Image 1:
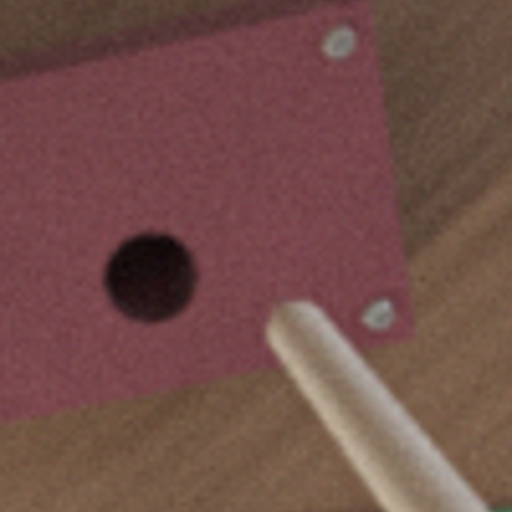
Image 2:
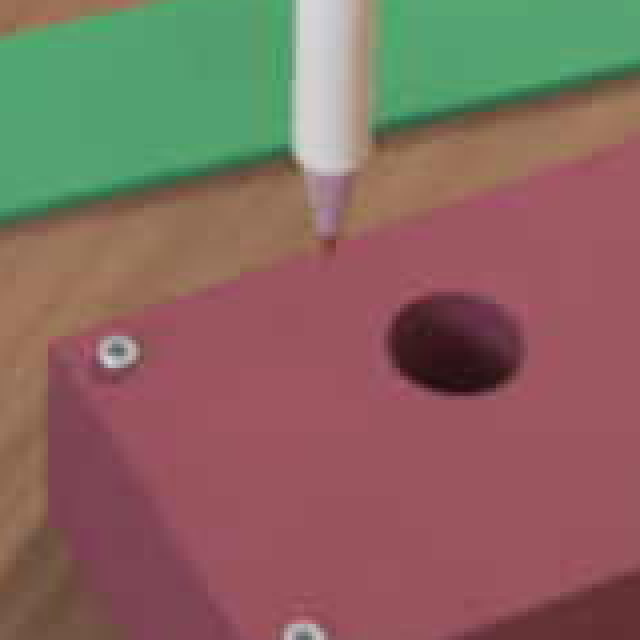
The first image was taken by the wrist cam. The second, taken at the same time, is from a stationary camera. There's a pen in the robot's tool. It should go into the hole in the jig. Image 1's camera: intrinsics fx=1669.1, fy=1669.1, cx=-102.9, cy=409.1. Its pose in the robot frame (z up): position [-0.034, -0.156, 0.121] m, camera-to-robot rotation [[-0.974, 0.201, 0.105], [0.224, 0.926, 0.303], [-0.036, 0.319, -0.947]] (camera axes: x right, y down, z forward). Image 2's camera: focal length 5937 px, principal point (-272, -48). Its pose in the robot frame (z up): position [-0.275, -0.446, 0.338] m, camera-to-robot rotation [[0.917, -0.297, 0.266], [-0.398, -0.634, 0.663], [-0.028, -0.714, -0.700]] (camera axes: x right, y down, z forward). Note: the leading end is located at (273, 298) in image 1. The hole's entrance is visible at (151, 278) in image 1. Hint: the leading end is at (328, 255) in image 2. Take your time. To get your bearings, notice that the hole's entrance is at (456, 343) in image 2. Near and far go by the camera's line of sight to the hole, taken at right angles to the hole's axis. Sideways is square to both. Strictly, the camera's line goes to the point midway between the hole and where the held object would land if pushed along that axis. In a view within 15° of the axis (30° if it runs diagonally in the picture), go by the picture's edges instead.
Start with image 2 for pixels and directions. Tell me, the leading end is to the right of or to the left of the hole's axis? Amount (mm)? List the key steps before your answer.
Leading end at (328, 255), hole at (456, 343)
Gap along the axis ≈ 19.5 mm
Pushed straight in, it lands at (320, 380)
Its miss has a component of 132.5 px left
Scale that way ≈ 9.54 px/mm
Offset = 132.5 / 9.54 = 13.9 mm
Answer: 13.9 mm left
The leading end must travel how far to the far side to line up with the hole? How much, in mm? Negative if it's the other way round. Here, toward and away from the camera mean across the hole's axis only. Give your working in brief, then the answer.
Image 2: leading end at (328, 255), hole at (456, 343)
Image 1: leading end at (273, 298), hole at (151, 278)
Let g be the gap along the axis, d the offset away from image 2's camera, and s the offset to the right in image 2
s ≈ -13.9 mm
In image 2 it looks 7.8 mm out along the axis: 0.67 g + 0.74 d + 0.01 s = 7.8
In image 1 it looks 14.7 mm across the axis (right is positive): -0.69 d - 0.72 s = 14.7
Solving: g = 19.4 mm, d = -6.8 mm
Answer: 6.8
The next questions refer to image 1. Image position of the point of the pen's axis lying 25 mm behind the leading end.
(311, 348)
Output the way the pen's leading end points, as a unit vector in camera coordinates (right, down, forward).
[0.01, -0.32, 0.95]
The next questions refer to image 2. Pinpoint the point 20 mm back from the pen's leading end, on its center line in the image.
(332, 120)
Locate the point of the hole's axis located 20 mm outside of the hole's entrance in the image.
(467, 214)
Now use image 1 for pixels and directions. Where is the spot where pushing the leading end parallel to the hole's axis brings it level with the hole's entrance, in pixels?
(250, 266)
